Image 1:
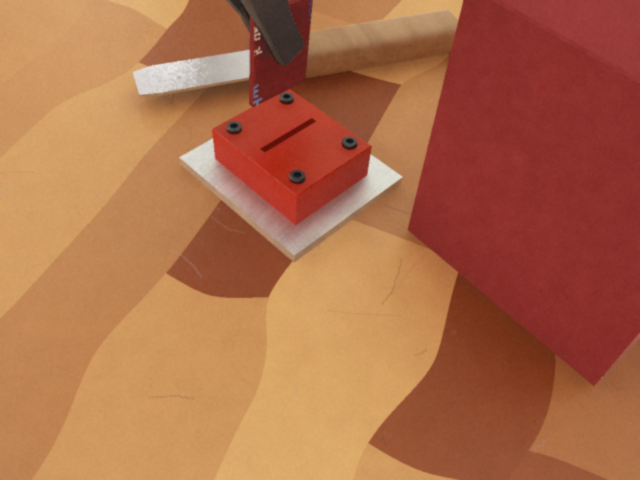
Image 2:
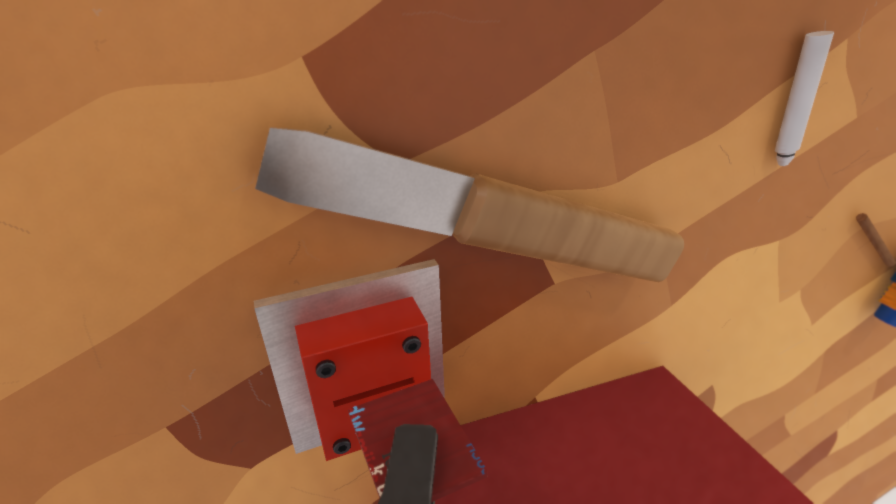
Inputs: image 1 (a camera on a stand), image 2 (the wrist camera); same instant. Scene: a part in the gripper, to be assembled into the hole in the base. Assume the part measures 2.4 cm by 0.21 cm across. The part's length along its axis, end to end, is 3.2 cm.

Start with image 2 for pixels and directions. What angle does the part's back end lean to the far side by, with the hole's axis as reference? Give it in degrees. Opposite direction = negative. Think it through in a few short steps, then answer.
Leading end at [391, 395]
30 mm back along its center line: [436, 488]
If it were straight, that would be at [429, 490]
The difference has a component of 1.4 px to the far side
At about 2.63 px/mm, that's 1.4 / 2.63 = 0.5 mm
Its back end leans asin(0.5 / 30) = 1° that way, so its leading end points to the near side
Answer: 1

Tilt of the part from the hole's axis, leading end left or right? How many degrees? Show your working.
Leading end at [391, 395]
30 mm back along its center line: [436, 488]
If it were straight, that would be at [429, 490]
The difference has a component of 7.1 px right
At about 4.61 px/mm, that's 7.1 / 4.61 = 1.5 mm
Its back end leans asin(1.5 / 30) = 3° that way, so its leading end points left
Answer: left, 3 degrees

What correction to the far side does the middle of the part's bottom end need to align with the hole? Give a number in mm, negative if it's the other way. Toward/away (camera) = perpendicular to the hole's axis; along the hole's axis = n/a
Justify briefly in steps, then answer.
Image 2: leading end at [391, 395], hole at [374, 391]
Image 1: leading end at [277, 93], hole at [288, 134]
Let g be the gap along the axis, d the offset away from image 2's camera, and s the offset to the right in image 2
s ≈ 3.9 mm
In image 2 it looks 2.6 mm out along the axis: 0.72 g + 0.69 d - 0.01 s = 2.6
In image 1 it looks 13.9 mm out along the axis: 0.75 g - 0.4 d + 0.52 s = 13.9
Solving: g = 11.5 mm, d = -8.2 mm
Answer: 8.2

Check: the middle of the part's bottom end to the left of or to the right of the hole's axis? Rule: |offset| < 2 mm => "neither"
right

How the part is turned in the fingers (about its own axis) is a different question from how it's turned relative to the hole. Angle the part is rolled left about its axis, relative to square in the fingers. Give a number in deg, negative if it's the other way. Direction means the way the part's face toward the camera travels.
0

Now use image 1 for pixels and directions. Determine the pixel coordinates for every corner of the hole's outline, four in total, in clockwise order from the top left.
[259, 148], [311, 117], [316, 121], [264, 152]

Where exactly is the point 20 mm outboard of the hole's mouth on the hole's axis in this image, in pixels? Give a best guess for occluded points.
[289, 87]

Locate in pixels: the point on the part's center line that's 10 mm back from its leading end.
[279, 67]

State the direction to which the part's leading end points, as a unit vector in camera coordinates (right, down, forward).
[-0.10, 0.66, 0.75]

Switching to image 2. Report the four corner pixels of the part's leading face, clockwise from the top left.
[347, 408], [432, 378], [432, 383], [348, 414]

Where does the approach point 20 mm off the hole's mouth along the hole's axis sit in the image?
[394, 444]

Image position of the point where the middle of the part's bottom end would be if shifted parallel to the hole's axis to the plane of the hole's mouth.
[380, 367]

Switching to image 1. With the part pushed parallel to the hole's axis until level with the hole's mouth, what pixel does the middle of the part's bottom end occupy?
[277, 119]
